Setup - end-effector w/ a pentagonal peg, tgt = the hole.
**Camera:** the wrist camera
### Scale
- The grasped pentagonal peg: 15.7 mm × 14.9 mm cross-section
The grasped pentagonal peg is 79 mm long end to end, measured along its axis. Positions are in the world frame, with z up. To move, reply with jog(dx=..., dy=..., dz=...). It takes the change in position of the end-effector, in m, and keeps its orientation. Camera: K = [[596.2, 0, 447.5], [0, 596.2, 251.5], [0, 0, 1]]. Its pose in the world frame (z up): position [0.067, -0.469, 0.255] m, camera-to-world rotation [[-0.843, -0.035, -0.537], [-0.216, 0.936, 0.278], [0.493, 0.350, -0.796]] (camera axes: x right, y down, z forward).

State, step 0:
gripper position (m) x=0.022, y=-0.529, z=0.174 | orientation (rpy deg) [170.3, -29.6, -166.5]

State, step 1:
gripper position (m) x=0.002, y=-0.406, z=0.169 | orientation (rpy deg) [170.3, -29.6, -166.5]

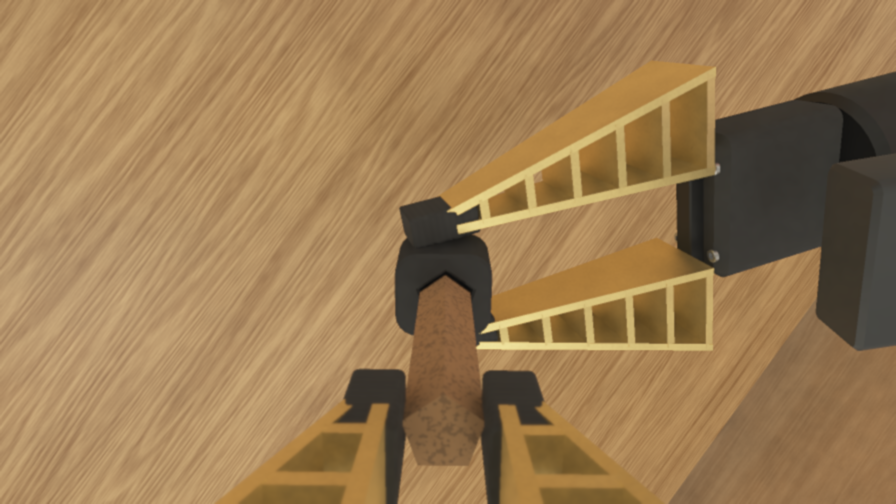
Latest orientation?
[170.3, -29.6, -166.5]
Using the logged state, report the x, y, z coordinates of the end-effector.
x=0.002, y=-0.406, z=0.169
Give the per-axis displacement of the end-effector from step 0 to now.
x=-0.020, y=0.123, z=-0.005
